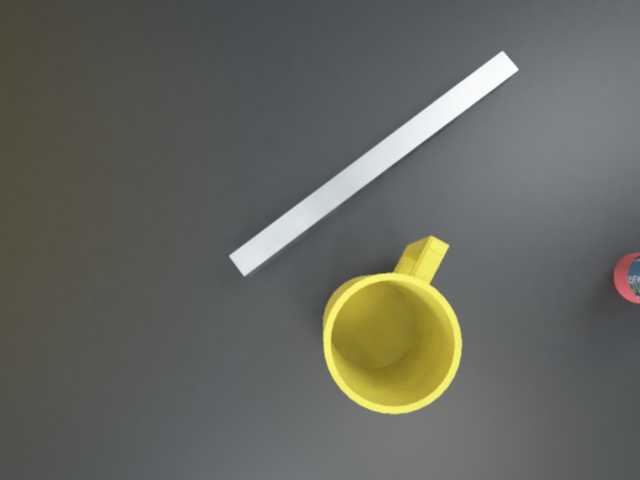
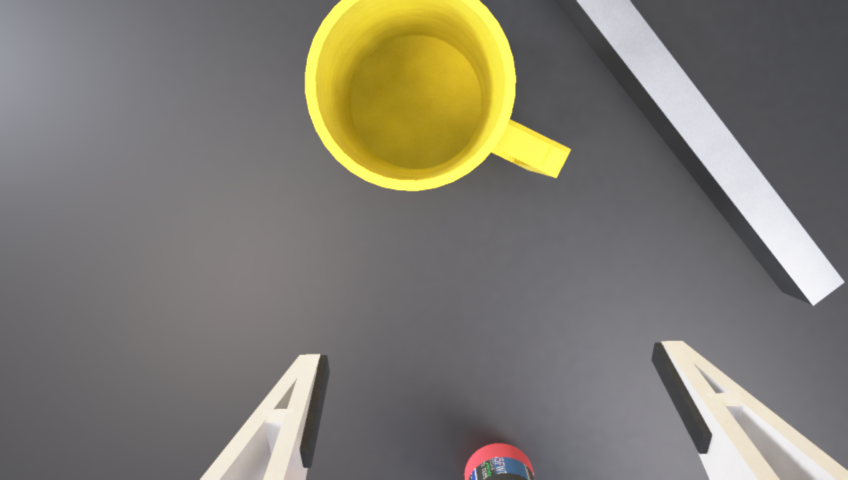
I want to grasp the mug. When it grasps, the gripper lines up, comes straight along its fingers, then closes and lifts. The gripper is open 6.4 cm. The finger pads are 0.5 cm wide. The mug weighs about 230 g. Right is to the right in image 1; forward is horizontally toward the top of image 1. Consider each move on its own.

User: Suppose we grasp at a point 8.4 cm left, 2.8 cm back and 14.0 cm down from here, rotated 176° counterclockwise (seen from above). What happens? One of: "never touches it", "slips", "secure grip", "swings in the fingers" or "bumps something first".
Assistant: bumps something first

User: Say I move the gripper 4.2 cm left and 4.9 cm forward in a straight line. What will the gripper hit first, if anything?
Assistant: Nothing

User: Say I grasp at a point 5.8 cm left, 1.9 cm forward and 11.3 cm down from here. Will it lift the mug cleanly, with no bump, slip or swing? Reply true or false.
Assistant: true
